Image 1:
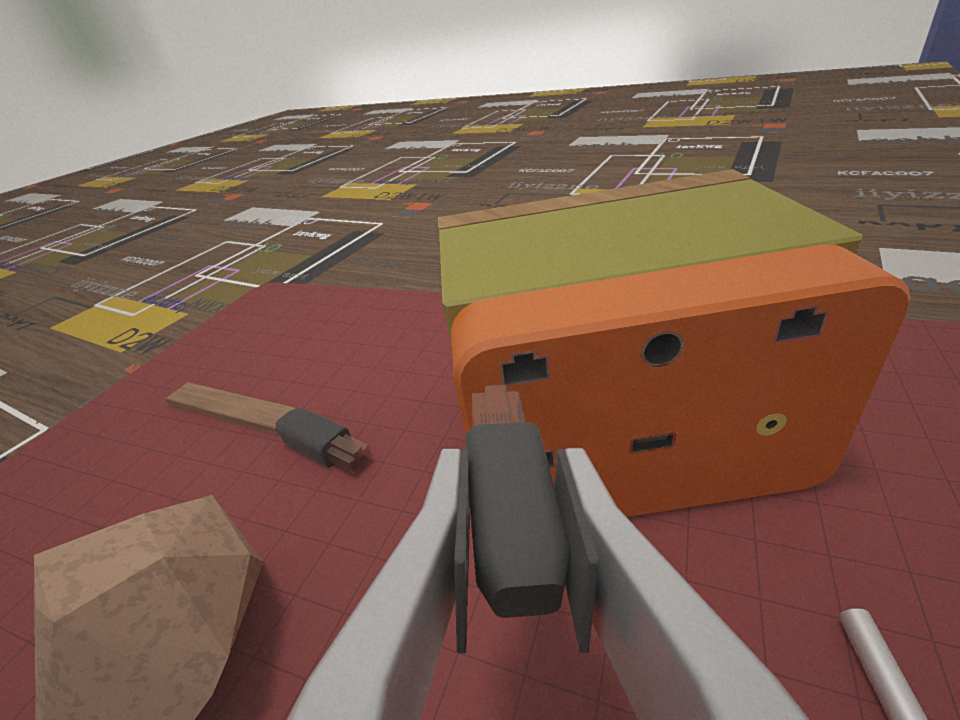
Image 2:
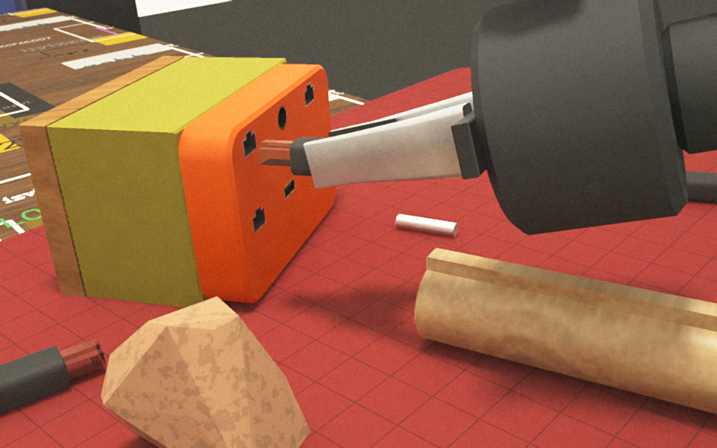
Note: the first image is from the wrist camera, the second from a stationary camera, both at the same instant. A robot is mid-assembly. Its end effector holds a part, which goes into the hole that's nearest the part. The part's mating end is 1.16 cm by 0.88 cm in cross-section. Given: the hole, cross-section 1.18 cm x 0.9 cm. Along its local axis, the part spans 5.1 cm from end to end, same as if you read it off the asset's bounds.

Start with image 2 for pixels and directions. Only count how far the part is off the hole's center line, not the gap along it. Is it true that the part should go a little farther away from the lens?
Yes

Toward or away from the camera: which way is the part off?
Toward the camera

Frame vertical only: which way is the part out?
Toward the bottom

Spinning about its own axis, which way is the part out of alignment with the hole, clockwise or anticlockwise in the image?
It's out clockwise.

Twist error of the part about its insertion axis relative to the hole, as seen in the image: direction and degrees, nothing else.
clockwise 8°
